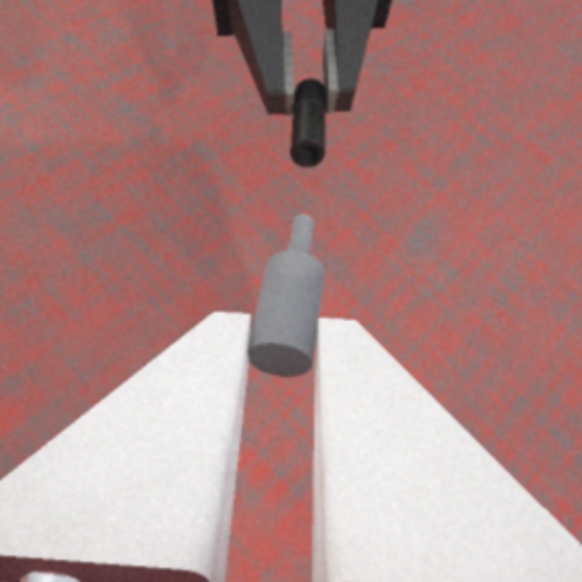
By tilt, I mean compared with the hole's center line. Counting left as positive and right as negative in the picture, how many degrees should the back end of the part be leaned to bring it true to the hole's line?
-6°

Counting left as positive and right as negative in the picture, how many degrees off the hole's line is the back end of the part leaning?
6°
